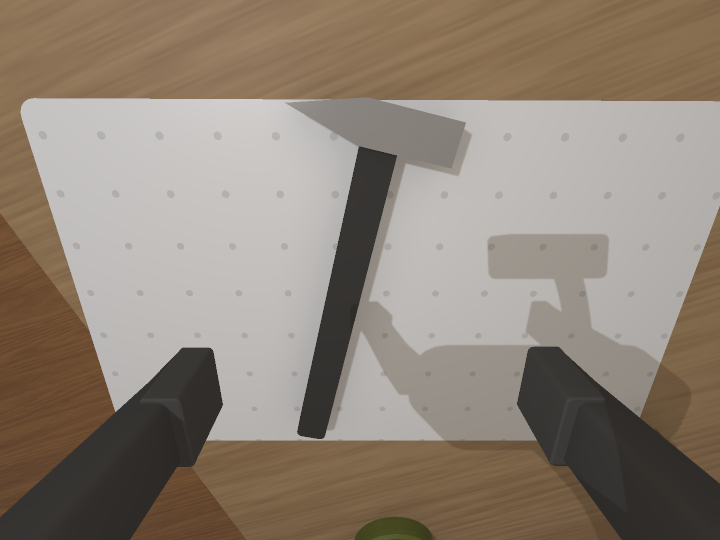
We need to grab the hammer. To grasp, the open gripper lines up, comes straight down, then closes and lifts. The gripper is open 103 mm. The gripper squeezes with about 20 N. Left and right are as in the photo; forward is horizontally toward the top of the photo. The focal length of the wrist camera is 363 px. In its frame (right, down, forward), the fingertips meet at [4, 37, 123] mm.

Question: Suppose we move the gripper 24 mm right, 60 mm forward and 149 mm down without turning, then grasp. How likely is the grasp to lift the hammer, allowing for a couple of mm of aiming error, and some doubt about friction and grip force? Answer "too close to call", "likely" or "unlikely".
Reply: likely

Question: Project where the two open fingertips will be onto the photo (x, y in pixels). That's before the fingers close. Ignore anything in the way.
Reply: [323, 156] and [479, 156]

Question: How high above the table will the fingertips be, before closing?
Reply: 14 mm

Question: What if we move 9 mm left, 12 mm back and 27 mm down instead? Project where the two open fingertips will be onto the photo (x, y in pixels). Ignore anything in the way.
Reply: [225, 359] and [468, 359]

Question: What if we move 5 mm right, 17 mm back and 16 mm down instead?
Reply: [252, 385] and [510, 385]

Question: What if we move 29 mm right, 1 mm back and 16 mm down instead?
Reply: [310, 351] and [579, 350]

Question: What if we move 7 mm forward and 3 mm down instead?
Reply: [218, 356] and [521, 355]
